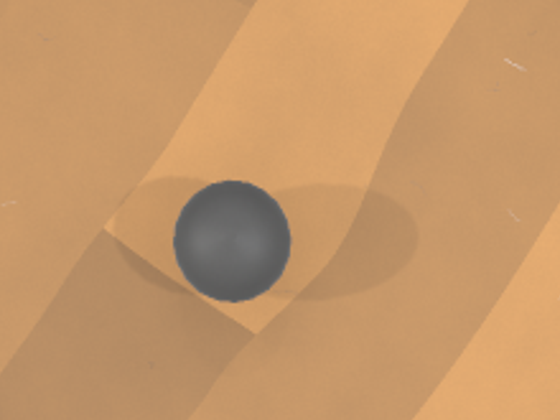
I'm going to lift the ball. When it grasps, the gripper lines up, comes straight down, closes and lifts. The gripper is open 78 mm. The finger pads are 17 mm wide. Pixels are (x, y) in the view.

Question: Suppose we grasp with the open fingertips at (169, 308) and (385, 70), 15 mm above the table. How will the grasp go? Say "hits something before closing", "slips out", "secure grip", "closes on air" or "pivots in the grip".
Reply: secure grip
